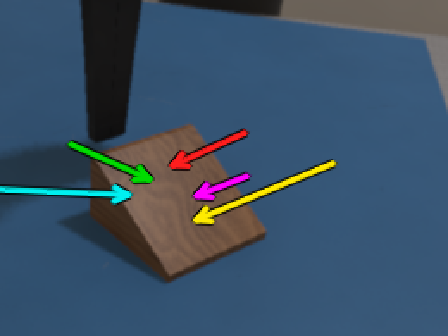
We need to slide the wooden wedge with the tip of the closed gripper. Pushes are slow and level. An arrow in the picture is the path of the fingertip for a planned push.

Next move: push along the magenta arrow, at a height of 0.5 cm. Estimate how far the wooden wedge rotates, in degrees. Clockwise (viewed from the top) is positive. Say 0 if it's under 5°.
0
